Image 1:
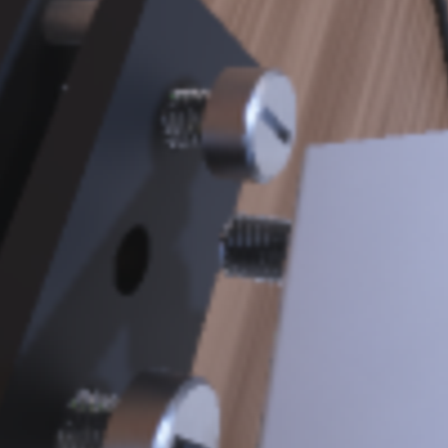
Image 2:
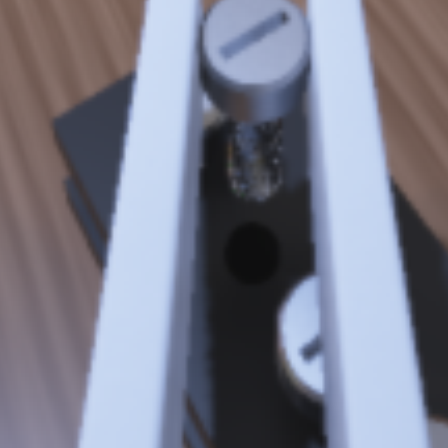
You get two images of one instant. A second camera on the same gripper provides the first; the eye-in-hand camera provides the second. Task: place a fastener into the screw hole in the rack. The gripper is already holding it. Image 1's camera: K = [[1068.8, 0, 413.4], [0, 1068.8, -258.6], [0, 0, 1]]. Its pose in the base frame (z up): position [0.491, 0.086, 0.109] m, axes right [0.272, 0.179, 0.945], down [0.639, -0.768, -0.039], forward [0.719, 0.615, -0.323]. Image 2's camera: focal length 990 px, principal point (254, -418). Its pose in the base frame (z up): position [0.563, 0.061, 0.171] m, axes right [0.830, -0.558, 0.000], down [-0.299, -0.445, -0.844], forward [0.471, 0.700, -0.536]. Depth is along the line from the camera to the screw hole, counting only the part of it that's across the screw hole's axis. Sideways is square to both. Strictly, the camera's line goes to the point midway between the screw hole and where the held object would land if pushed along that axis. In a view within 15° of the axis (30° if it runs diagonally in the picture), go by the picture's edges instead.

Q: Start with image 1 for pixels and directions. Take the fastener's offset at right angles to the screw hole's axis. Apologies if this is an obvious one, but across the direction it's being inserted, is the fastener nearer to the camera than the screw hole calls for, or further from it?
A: further
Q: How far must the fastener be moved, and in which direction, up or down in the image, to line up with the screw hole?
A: 2.6 mm down
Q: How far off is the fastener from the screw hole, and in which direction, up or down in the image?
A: 2.6 mm up
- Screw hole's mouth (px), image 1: (132, 260)
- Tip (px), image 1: (231, 244)
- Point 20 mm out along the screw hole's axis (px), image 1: (314, 285)
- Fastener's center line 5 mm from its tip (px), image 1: (276, 250)
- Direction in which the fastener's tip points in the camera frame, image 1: [-0.95, 0.04, 0.32]
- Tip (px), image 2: (254, 174)
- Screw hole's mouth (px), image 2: (252, 253)
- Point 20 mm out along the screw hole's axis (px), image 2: (252, 159)
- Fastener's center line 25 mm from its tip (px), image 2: (254, 41)
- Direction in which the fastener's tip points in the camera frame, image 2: [0.00, 0.84, 0.54]
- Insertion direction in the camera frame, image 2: [0.00, 0.84, 0.54]
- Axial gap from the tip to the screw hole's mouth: 9.1 mm
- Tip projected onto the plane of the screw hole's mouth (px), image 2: (254, 215)
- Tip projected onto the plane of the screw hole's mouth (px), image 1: (153, 234)
